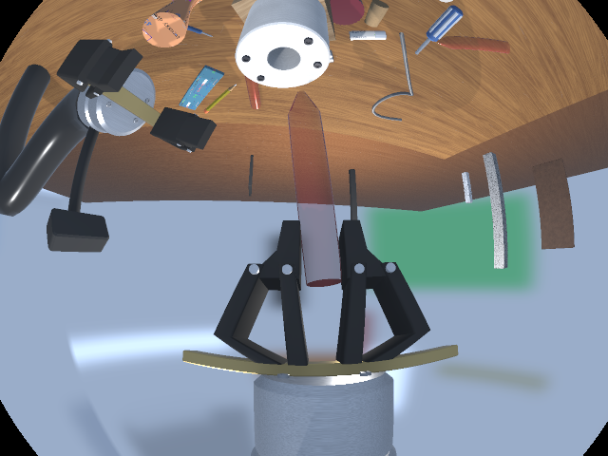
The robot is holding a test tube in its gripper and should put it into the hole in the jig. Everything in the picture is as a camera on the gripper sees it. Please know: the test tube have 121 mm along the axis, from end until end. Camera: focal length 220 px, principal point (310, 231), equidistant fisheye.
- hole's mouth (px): (283, 59)
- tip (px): (301, 92)
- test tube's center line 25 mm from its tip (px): (305, 123)
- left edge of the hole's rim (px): (266, 59)
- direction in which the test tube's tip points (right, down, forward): [-0.12, -0.99, 0.04]
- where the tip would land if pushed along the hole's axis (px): (301, 73)
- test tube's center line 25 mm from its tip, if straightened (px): (300, 122)

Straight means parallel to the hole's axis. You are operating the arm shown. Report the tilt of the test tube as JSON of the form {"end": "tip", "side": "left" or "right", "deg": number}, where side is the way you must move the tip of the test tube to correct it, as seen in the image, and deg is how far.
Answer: {"end": "tip", "side": "right", "deg": 6}

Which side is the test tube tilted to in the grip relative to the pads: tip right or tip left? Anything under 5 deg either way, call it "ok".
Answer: left

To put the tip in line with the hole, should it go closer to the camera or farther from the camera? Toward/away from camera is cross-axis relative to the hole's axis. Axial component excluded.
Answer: closer

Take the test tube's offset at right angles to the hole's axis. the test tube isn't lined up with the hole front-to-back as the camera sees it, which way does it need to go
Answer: forward, toward the camera

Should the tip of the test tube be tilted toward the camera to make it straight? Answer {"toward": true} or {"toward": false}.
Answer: {"toward": false}
